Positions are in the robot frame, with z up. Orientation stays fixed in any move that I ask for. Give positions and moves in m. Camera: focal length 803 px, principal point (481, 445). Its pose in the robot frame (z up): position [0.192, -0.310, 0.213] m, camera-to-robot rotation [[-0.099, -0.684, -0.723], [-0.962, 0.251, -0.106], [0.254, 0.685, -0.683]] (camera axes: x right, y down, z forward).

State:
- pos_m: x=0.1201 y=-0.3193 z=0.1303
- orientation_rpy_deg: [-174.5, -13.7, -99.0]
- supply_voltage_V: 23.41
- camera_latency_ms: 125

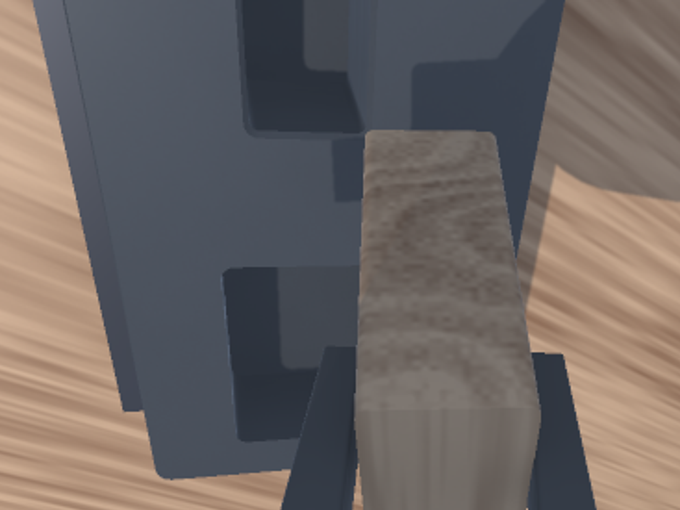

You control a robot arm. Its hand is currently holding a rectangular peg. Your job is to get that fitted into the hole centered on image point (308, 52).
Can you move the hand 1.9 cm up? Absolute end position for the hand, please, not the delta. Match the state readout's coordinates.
x=0.1201 y=-0.3193 z=0.1493
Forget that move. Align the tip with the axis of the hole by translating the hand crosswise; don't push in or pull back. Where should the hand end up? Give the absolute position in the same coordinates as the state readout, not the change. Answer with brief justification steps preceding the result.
Now at x=0.1201 y=-0.3193 z=0.1303
Move by x=0.0201 y=0.0133 z=0.0000
x: 0.1201 + 0.0201 = 0.1402
y: -0.3193 + 0.0133 = -0.3060
z: 0.1303 + 0.0000 = 0.1303
=> x=0.1402 y=-0.3060 z=0.1303
